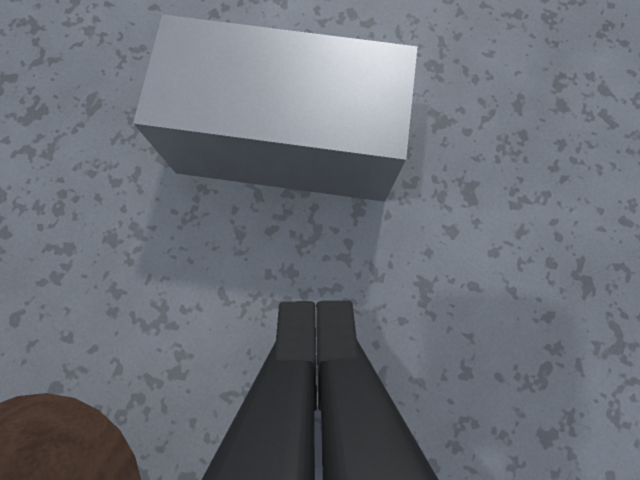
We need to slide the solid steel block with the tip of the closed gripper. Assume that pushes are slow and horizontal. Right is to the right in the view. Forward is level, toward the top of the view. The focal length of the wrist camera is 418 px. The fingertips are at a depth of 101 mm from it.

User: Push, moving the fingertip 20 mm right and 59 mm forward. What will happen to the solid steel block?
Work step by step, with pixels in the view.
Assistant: The push goes from (316, 327) to (388, 106).
In the view, it goes mostly up.
The center of mass is at (283, 116). Projected to the push's height, it's at (282, 106).
The push's line passes right of the center of mass.
Pushing up, right of the center of mass, turns it counterclockwise.
Answer: It slides, and turns counterclockwise by about 35° (seen from above).
